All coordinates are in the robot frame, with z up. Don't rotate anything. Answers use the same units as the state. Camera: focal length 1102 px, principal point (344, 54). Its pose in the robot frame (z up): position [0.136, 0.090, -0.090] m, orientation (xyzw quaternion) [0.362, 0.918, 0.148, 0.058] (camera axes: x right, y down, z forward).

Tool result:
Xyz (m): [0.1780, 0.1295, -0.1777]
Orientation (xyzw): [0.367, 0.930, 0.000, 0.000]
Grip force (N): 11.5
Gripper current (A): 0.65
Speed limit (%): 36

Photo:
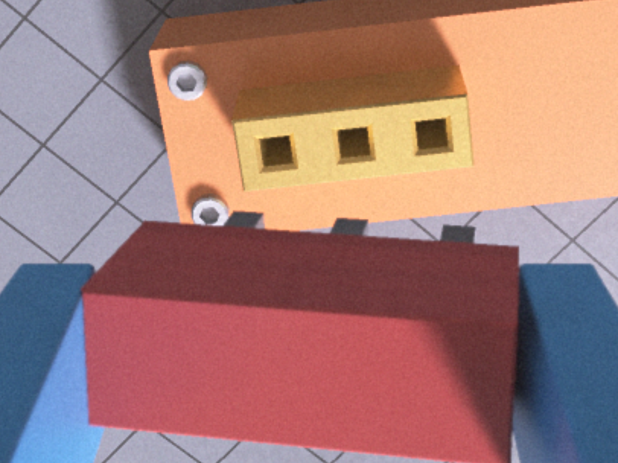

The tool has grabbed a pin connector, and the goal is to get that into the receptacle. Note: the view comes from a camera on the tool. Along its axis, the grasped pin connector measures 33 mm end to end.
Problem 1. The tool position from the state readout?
[0.1780, 0.1295, -0.1777]

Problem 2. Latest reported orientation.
[0.367, 0.930, 0.000, 0.000]

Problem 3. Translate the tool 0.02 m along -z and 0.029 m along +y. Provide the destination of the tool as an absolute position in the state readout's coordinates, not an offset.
[0.1780, 0.1585, -0.1977]

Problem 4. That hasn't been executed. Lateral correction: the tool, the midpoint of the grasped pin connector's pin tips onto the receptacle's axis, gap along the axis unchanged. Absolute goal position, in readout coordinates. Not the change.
[0.1827, 0.1354, -0.1777]
